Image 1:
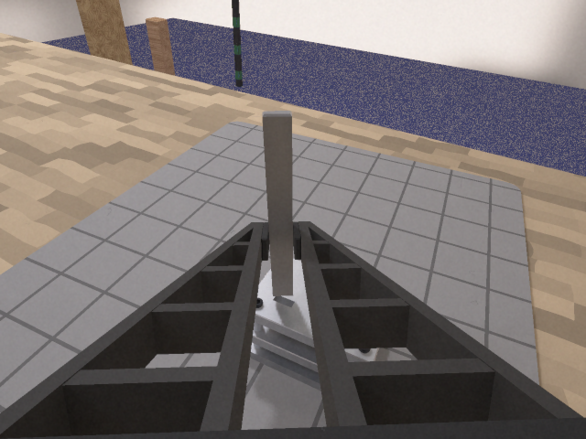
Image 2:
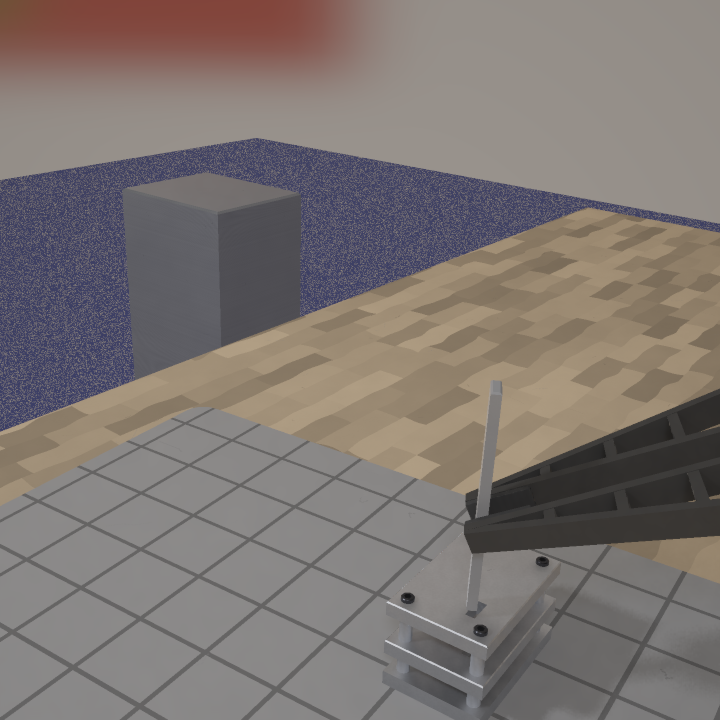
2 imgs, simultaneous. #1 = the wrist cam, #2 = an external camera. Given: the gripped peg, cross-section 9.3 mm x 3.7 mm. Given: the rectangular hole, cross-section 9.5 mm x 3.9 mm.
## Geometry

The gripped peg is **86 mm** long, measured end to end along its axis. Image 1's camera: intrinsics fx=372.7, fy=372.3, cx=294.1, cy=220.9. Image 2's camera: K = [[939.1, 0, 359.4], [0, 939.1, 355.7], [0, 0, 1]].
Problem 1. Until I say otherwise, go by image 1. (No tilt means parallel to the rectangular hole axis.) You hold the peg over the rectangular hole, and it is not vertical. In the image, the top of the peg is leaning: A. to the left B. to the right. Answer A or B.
A
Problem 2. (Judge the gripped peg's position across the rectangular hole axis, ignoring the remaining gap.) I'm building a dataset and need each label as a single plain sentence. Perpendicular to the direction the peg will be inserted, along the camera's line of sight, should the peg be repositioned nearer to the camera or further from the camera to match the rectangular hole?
It should be repositioned nearer to the camera.
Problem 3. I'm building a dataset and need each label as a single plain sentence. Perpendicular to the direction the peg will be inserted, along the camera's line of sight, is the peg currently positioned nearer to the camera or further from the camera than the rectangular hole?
It is positioned further from the camera.
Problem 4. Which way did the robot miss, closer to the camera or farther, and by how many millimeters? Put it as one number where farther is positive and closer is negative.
+2 mm
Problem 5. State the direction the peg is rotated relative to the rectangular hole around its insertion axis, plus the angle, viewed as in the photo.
counterclockwise, 27°
